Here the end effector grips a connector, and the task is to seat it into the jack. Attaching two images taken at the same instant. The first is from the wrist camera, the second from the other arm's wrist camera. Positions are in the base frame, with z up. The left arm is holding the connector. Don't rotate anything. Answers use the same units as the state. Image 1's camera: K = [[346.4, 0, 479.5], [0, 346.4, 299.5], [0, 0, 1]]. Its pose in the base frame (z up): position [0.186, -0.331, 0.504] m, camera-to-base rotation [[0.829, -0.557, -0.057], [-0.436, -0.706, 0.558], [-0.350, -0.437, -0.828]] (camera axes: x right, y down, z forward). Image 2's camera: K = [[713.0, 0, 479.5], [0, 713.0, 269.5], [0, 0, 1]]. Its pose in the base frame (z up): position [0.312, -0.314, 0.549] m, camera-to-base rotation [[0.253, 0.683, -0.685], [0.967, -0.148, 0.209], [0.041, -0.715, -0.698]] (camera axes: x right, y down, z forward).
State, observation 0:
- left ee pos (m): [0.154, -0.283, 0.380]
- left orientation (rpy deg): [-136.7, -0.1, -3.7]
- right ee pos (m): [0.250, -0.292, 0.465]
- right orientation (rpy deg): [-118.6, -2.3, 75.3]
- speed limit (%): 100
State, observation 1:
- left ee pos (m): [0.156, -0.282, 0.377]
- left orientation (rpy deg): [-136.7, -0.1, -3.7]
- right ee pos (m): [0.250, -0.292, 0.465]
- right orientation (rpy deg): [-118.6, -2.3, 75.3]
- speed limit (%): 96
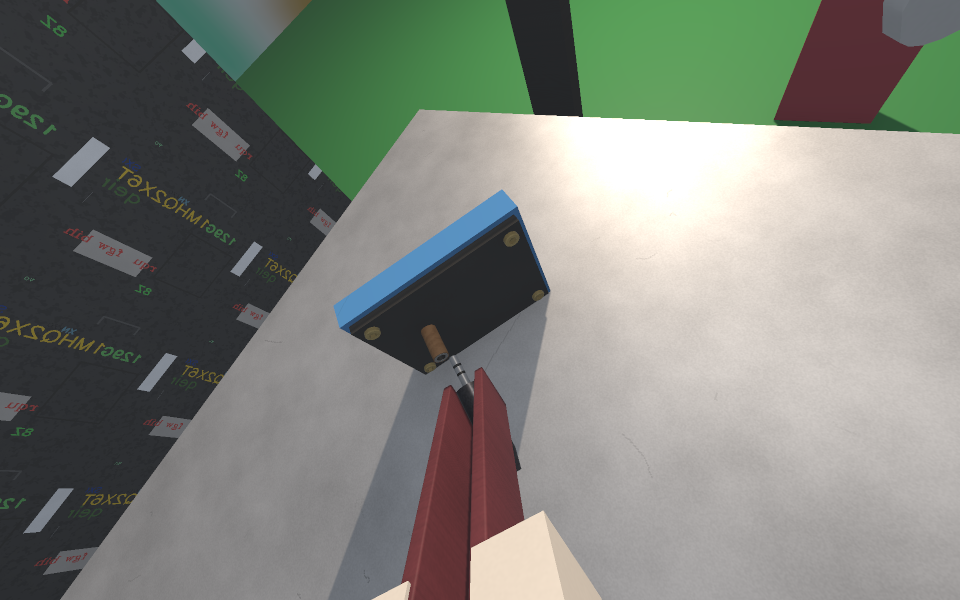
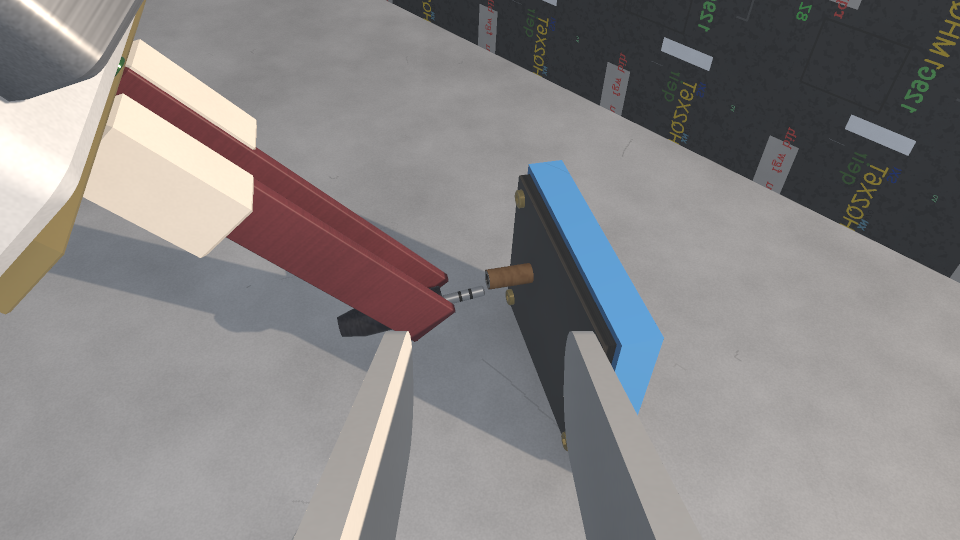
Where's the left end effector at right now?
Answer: [0.156, -0.282, 0.377]

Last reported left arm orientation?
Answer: [-136.7, -0.1, -3.7]

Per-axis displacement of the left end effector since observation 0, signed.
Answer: [0.002, 0.001, -0.003]
